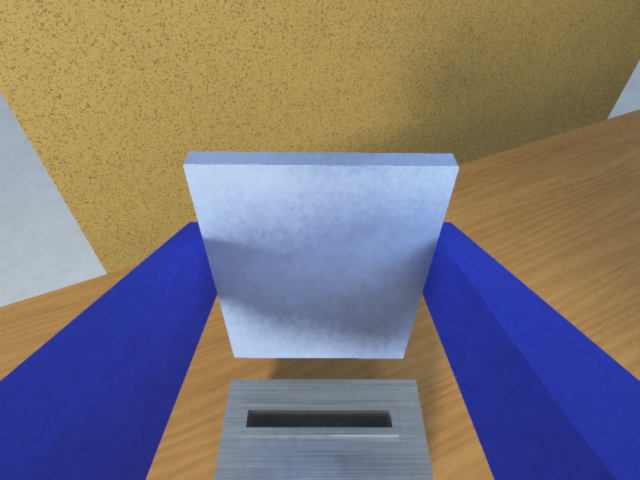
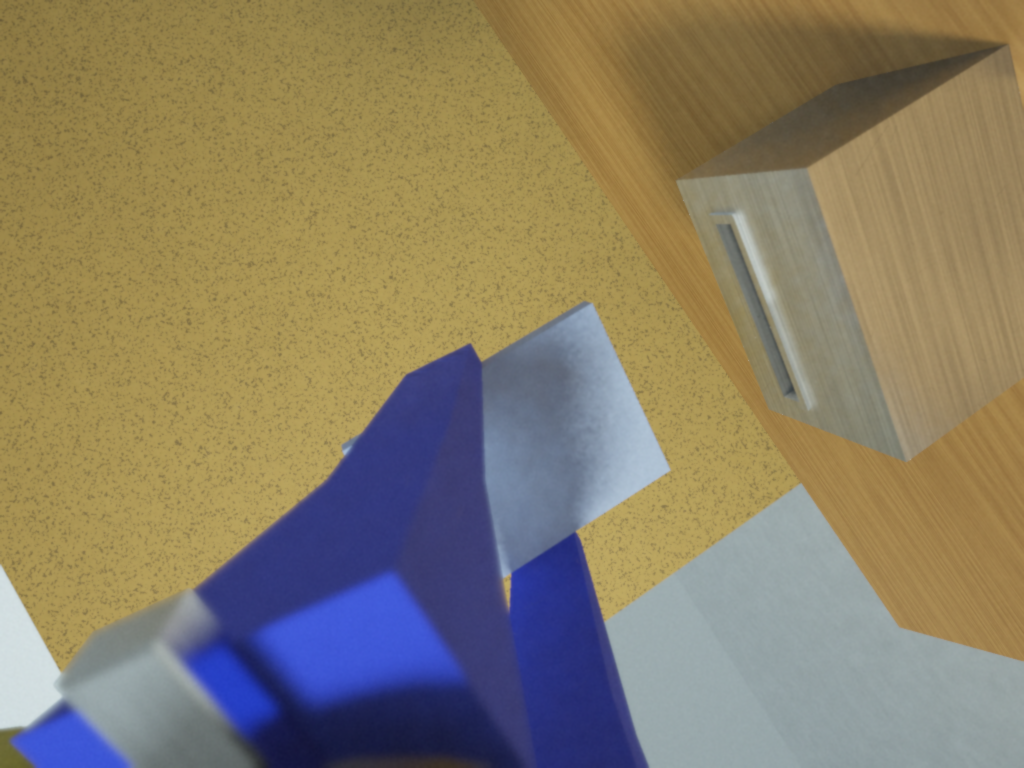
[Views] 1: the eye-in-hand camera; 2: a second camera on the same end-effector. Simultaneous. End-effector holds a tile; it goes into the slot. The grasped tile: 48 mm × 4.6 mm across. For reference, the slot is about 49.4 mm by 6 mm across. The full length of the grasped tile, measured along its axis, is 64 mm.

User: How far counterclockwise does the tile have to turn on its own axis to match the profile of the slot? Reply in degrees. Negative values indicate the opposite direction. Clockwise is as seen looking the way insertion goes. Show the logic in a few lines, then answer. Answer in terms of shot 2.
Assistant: Across its leading end, its midline runs from [588, 301] to [666, 466]
Matched to the slot, that would run from [588, 301] to [666, 466]
So it's rolled about 0°
Final answer: 0
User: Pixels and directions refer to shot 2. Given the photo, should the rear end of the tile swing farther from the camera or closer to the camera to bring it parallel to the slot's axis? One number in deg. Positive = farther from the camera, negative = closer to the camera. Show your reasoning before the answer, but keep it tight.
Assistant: If it were straight, the tile would be seen about 73° from end-on
It's seen about 74° from end-on
Its rear end leans 74 - 73 = 1° farther from the camera, so its leading end points closer to the camera
Final answer: -1
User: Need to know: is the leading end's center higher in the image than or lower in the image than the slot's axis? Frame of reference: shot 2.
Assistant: Higher
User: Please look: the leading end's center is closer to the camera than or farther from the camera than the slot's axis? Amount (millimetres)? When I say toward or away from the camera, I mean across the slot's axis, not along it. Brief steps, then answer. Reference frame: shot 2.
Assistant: Shot 2: leading end at [629, 388], slot at [758, 315]
Shot 1: leading end at [318, 351], slot at [319, 418]
Let g be the gap along the axis, d the offset away from shot 2's camera, and s the offset downward in shot 2
s ≈ -2.4 mm
In shot 2 it looks 33.7 mm out along the axis: 0.89 g + 0.47 d = 33.7
In shot 1 it looks 17.8 mm out along the axis: 0.35 g + 0.84 d - 0.4 s = 17.8
Solving: g = 35.0 mm, d = 5.5 mm
Final answer: 5.5 mm farther
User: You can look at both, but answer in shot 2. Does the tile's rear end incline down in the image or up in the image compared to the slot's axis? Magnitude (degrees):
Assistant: 1° up
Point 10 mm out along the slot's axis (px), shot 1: [319, 406]
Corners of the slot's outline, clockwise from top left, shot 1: [248, 409], [390, 409], [392, 427], [245, 427]
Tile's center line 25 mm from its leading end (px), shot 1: [319, 297]
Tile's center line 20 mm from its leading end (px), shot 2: [559, 431]
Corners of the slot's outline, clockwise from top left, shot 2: [715, 223], [730, 224], [799, 402], [783, 396]
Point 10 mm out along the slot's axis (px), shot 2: [726, 337]
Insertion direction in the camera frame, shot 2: [0.84, -0.52, 0.16]
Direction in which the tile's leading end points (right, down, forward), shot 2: [0.85, -0.51, 0.14]
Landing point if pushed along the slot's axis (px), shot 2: [745, 313]
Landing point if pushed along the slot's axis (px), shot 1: [319, 402]
